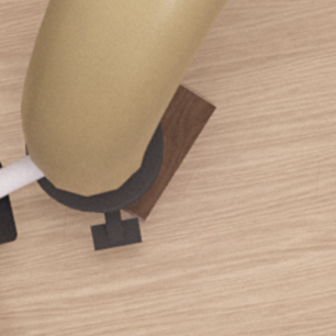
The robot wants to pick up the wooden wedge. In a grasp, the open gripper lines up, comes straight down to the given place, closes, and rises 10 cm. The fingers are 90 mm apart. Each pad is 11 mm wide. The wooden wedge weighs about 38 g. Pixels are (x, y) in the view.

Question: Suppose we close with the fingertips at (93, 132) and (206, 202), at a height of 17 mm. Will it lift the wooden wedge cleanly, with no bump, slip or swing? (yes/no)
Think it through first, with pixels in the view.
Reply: Way in: clear.
The fingers overlap it by 10 mm from their tips.
Width at the pads: 32 mm
Once gripped, the pads press on it head-on.
Weight: about 38 g
Center of mass: (149, 167), 1 mm horizontally from the middle of where it's gripped
The pads can hold that.
Answer: yes
